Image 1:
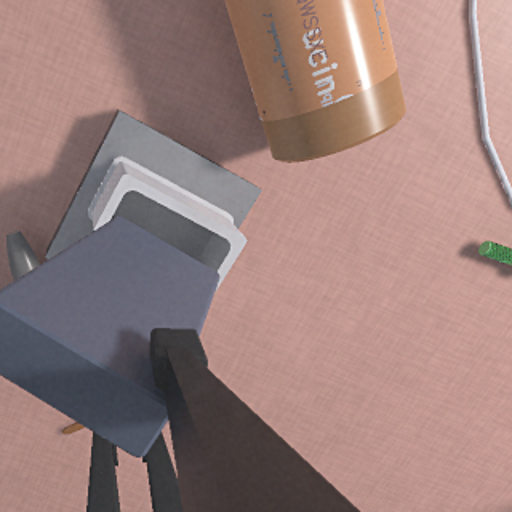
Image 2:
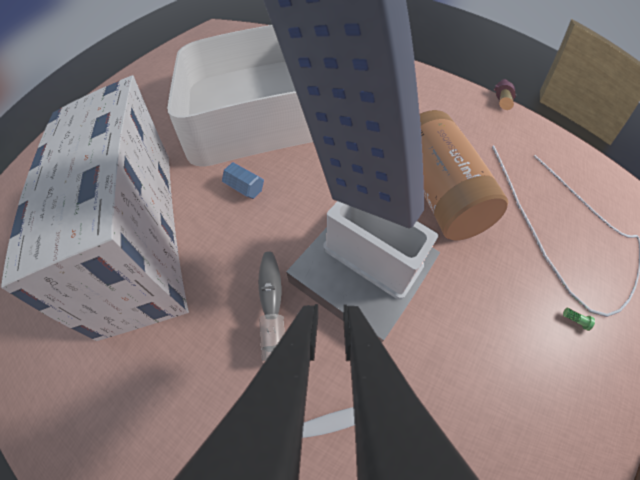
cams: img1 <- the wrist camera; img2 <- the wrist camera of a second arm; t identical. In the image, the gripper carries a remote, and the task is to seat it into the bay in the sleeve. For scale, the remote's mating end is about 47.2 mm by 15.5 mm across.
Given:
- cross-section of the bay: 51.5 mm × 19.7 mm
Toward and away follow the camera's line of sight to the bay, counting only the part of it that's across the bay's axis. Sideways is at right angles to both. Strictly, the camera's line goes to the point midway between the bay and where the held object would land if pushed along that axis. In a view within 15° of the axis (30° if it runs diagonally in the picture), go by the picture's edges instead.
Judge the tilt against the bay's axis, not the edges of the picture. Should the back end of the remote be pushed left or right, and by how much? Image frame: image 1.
Right, 12°
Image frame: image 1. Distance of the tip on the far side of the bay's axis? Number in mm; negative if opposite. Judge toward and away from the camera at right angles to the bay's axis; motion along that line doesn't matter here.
1
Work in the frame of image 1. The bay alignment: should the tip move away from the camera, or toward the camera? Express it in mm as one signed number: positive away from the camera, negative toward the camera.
-1
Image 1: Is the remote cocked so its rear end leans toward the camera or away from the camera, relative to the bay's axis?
Toward
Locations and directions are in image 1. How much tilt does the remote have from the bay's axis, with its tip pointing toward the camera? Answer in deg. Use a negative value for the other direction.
-11
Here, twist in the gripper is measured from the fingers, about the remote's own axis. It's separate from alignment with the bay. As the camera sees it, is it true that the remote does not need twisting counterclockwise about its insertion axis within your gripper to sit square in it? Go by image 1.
No
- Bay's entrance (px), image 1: (170, 236)
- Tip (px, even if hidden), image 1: (159, 260)
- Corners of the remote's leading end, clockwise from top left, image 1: (117, 216), (219, 275), (200, 305), (101, 246)
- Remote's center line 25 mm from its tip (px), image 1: (148, 274)
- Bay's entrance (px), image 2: (383, 224)
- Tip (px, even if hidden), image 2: (376, 203)
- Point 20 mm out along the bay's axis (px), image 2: (389, 202)
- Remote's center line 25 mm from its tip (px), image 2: (368, 165)
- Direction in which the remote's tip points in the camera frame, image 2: [0.24, 0.61, 0.76]
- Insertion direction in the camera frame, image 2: [-0.01, 0.53, 0.85]
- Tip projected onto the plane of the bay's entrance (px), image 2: (370, 228)
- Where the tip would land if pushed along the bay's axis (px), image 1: (153, 246)
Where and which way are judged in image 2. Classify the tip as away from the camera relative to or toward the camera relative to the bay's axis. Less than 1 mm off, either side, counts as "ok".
Toward
